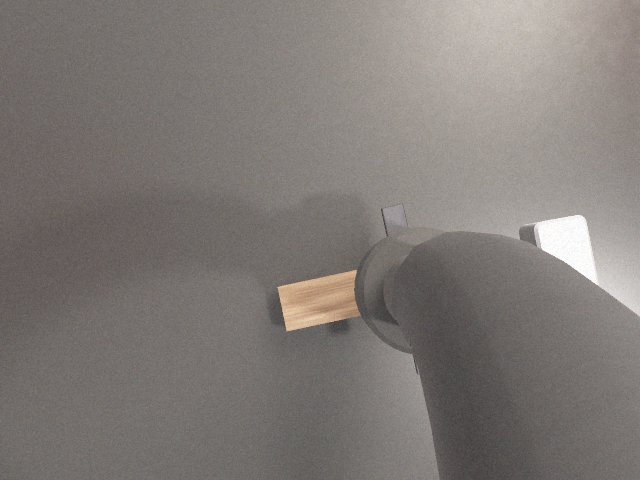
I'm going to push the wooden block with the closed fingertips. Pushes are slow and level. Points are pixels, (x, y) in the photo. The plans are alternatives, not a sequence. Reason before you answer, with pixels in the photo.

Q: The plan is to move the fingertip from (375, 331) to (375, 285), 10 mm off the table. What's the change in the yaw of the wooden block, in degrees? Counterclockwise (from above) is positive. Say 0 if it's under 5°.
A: Center of mass: (327, 298)
Looking along the push, its line passes 38 mm right of the center of mass.
Pushing on the right turns it counterclockwise.
Answer: 30

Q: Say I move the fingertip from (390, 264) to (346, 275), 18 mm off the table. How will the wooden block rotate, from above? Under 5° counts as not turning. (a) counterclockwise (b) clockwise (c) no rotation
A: Center of mass: (327, 298)
Looking along the push, its line passes 14 mm right of the center of mass.
Pushing on the right turns it counterclockwise.
Answer: a

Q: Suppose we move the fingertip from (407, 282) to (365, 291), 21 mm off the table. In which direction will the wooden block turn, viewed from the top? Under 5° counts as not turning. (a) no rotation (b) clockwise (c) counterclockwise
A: Center of mass: (327, 298)
The line of the push goes through the center of mass.
That leaves almost no lever to turn it.
Answer: a
